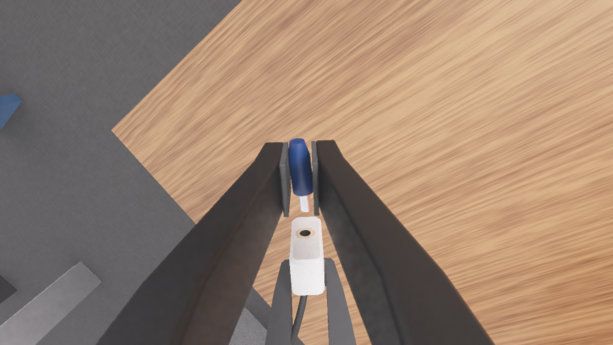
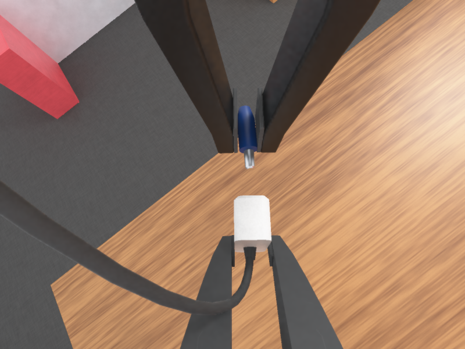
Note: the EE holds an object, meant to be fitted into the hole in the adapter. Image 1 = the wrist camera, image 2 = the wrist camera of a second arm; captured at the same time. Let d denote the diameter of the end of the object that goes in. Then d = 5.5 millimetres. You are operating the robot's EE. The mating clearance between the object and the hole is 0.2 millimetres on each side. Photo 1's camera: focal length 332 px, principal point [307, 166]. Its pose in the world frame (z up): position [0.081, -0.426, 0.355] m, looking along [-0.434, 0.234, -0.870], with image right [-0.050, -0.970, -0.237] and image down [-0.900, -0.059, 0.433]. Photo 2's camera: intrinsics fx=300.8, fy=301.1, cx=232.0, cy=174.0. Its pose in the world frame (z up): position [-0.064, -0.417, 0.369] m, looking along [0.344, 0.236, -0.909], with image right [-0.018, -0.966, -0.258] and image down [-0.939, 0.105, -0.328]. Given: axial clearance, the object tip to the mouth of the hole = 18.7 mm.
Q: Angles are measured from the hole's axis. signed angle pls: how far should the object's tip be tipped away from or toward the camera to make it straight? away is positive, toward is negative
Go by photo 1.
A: -3°
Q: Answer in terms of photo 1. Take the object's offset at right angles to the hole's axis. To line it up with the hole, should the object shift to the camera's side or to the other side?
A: the other side
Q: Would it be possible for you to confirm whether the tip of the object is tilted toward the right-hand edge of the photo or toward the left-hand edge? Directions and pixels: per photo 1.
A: It is tilted toward the right-hand edge.
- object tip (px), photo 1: [306, 209]
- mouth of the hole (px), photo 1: [305, 233]
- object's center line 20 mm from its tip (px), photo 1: [301, 173]
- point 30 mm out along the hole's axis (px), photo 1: [302, 182]
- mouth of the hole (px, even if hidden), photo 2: [248, 207]
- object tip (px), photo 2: [250, 169]
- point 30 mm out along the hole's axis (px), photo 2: [247, 155]
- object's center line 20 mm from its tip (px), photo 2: [247, 134]
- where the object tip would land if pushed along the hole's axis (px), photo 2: [251, 203]
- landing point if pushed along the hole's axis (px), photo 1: [307, 241]
